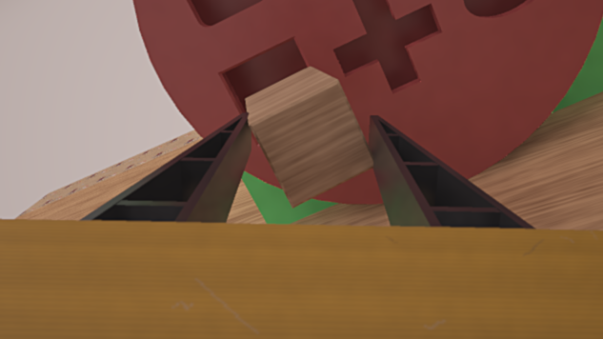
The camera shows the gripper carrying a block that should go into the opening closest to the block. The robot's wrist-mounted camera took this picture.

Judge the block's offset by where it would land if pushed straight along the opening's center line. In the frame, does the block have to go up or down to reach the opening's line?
It has to go up in the frame.
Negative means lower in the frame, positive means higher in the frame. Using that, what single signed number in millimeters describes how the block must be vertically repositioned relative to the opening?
+4.5 mm
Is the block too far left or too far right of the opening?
right
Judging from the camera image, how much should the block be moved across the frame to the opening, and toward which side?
9.1 mm toward the left
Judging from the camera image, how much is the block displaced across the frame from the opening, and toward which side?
9.1 mm toward the right
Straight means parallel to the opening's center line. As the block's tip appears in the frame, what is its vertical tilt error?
Tip tilted down
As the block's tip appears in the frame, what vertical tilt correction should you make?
Tip tilted up
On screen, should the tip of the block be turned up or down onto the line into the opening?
up
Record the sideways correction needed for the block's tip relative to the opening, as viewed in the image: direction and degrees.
Right, 9°
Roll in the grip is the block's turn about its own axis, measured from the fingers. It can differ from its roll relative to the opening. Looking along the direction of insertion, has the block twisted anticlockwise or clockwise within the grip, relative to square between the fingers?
anticlockwise
